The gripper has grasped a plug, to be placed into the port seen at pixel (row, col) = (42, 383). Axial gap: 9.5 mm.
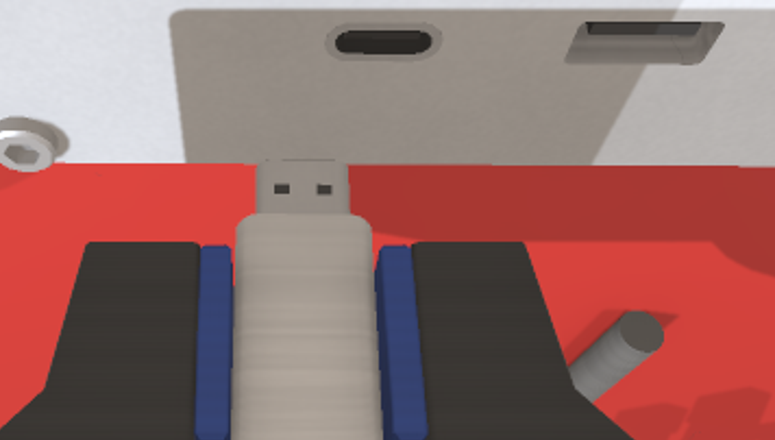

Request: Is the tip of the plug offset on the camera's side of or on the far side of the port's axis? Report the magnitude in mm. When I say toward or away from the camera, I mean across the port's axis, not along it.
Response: 4.7 mm to the far side
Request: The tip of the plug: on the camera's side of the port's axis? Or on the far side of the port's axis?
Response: Far side
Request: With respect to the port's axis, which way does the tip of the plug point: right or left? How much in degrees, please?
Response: 0.7 deg right
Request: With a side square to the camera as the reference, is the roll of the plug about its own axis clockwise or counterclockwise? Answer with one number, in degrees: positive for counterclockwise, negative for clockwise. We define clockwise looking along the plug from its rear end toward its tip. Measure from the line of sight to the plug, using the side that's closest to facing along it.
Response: -3.1
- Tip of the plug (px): (302, 167)
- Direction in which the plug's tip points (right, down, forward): [0.01, -0.89, 0.45]
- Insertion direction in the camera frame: [0.00, -0.89, 0.46]
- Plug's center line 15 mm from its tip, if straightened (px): (306, 315)
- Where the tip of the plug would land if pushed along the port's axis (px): (299, 85)
